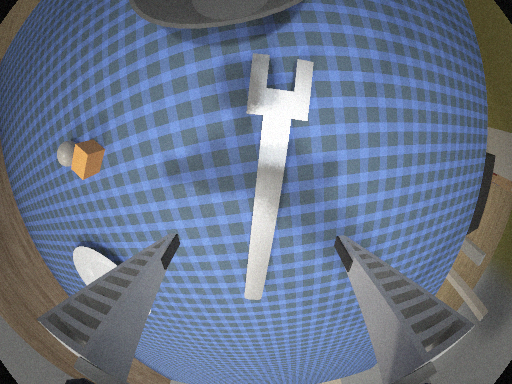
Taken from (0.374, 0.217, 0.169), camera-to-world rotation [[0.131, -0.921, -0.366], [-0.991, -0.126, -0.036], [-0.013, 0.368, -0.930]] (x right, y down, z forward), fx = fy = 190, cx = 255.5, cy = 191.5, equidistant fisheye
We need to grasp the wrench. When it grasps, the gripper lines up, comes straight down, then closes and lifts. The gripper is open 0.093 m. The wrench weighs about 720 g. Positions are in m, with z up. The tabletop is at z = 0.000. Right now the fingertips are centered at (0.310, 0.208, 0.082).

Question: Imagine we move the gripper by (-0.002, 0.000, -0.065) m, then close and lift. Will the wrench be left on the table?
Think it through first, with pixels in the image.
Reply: Open fingertips: (205, 198) and (309, 199)
Their height above the table: 0.017 m
Way in: clear.
Between the pads: nothing. They close 0.004 m short of it.
Answer: Yes

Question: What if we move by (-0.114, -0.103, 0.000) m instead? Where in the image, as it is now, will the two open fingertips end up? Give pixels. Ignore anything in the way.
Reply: (297, 336) and (375, 321)

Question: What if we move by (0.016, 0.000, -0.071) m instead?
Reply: (208, 177) and (312, 178)
